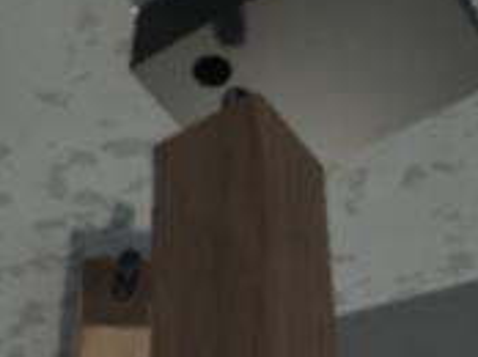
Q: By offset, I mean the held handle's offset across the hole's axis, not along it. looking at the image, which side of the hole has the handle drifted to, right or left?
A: right

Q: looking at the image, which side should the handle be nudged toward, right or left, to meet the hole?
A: left

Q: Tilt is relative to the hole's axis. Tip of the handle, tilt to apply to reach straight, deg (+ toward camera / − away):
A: -2°

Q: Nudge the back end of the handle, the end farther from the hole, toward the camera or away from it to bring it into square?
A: Toward the camera
